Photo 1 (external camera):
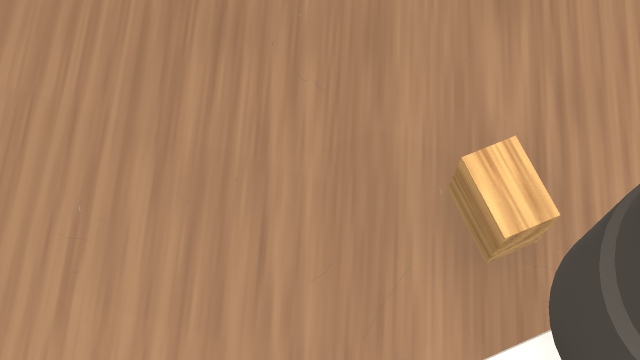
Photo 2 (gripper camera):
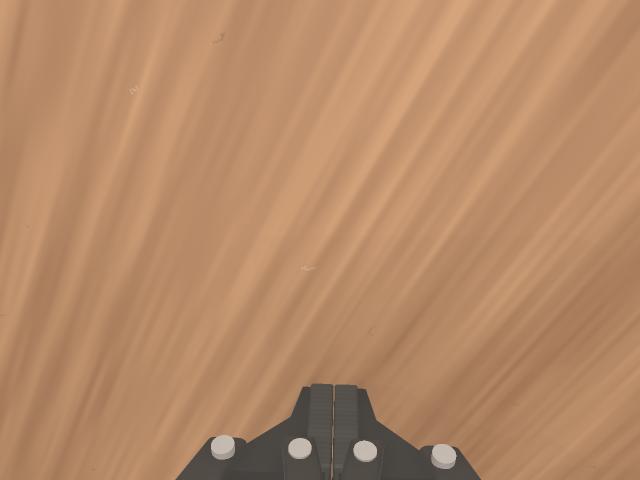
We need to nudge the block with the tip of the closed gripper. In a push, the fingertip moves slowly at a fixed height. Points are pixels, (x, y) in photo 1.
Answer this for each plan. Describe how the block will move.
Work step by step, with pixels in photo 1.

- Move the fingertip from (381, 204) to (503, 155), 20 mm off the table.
Center of mass: (500, 201)
Looking along the push, its line passes 17 mm left of the center of mass.
Pushing on the left turns it clockwise.
Answer: It slides, and turns clockwise by about 75° (seen from above).
